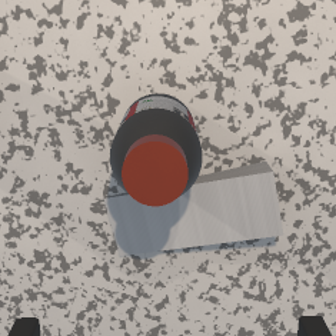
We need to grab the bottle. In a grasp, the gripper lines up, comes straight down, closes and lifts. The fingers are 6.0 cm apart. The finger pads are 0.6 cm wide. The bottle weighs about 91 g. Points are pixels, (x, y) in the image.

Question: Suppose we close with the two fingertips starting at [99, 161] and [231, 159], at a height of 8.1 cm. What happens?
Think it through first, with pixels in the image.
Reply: Way in: clear.
The fingers overlap it by 2.0 cm from their tips.
Width at the pads: 3.1 cm
Once gripped, the pads press on it about 30° from head-on.
Weight: about 91 g
Center of mass: [156, 146], 0.2 cm horizontally from the middle of where it's gripped
The pads can hold that.
Answer: It's held firmly, and lifts cleanly.
